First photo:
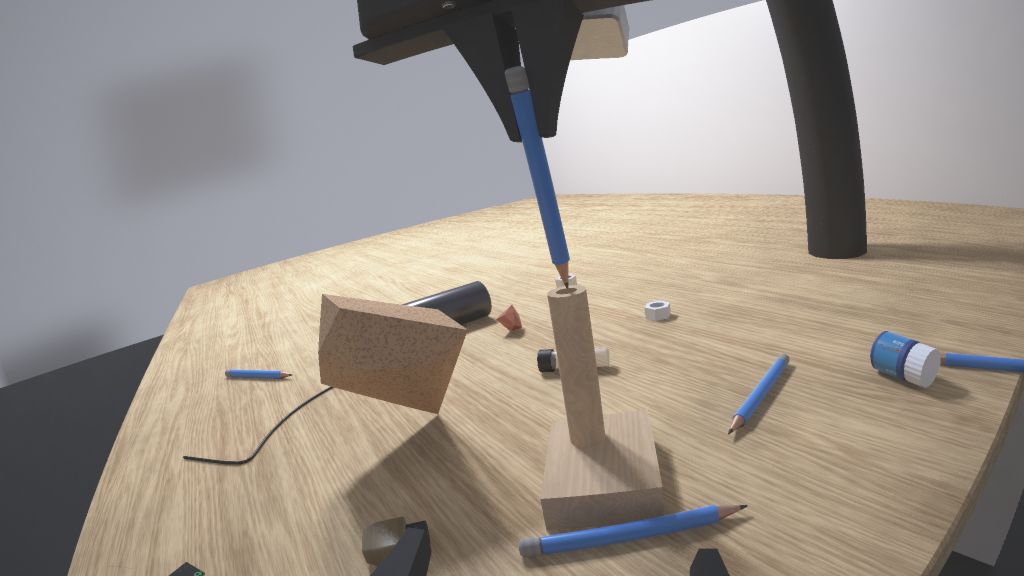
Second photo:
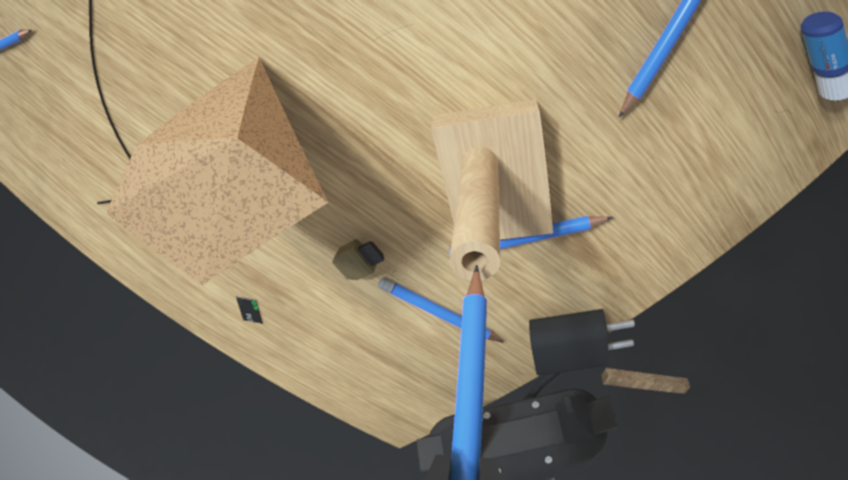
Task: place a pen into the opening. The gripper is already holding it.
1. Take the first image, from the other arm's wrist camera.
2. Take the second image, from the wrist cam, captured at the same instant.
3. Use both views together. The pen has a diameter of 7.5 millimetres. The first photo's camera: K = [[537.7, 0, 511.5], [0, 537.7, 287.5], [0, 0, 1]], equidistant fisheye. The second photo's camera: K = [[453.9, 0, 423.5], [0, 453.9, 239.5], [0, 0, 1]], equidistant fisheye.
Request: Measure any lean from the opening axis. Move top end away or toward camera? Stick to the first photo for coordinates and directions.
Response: away

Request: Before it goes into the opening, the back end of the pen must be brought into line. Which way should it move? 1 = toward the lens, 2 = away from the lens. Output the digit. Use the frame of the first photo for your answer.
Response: 2

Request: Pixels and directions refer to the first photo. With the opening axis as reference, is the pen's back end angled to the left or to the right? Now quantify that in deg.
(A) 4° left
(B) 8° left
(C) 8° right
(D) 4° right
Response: A

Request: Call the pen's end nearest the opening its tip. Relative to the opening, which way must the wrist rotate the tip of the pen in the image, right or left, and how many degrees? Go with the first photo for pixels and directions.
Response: Left, 4 degrees

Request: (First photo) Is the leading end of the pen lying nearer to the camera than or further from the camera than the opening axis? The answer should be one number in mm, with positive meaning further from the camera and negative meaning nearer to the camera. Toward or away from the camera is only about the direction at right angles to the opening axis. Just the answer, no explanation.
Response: -0.6
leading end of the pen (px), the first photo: x=567, y=288
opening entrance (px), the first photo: x=566, y=291
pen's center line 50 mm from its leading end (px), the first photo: x=541, y=176
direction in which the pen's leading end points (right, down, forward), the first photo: [0.24, 0.84, 0.48]
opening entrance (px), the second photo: x=474, y=261
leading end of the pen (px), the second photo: x=476, y=265
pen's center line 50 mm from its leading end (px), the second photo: x=468, y=415
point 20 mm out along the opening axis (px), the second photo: x=472, y=304
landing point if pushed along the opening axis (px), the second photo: x=476, y=262
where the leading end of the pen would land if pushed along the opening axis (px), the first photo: x=567, y=291

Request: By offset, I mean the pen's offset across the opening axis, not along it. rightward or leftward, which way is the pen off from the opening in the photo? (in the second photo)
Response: rightward

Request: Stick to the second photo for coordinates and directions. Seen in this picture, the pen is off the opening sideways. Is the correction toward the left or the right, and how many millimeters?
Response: Toward the left, 0.7 mm
